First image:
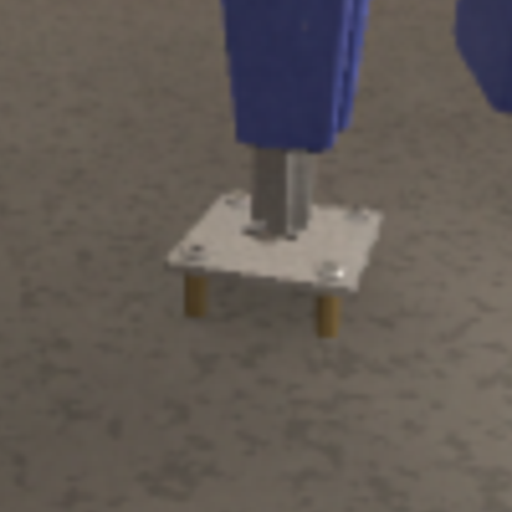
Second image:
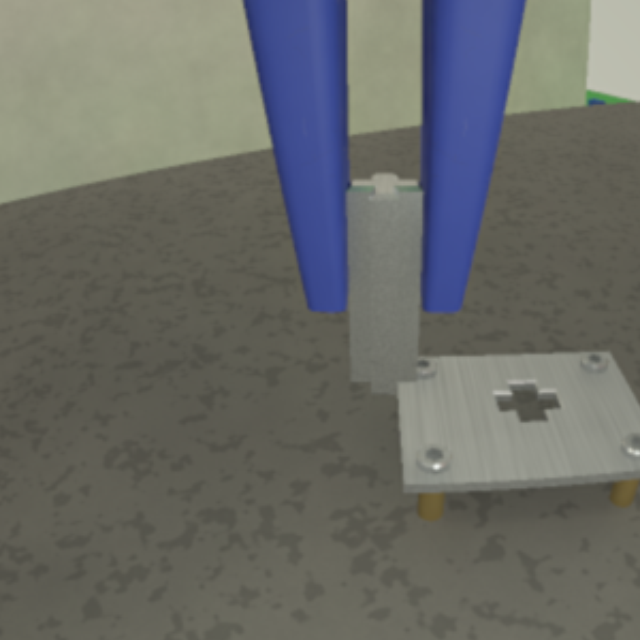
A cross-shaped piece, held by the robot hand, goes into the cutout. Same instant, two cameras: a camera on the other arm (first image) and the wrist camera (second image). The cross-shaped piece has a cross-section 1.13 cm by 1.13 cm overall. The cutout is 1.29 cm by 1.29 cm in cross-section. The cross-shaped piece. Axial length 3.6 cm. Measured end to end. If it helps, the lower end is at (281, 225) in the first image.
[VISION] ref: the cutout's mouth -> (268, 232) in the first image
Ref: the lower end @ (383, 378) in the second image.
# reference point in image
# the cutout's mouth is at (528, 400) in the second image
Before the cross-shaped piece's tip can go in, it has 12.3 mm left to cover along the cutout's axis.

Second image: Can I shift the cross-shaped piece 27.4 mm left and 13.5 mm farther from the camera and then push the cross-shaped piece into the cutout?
Not yet. That move goes the wrong way. Shift the cross-shaped piece 27.4 mm right and 13.5 mm farther from the camera. Then guide it straight in.

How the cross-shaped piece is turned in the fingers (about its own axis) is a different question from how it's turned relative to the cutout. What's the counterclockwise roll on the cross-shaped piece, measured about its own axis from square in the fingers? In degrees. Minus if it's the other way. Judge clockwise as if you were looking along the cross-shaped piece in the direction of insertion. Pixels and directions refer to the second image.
0
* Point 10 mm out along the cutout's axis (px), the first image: (270, 190)
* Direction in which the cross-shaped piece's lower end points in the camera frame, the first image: [0.00, 0.98, 0.17]
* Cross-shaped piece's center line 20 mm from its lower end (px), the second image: (384, 275)
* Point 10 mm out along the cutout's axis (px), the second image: (534, 358)
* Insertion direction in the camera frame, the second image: [0.02, 0.90, 0.44]
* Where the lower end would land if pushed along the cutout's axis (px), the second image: (383, 432)
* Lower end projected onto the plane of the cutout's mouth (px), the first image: (279, 284)
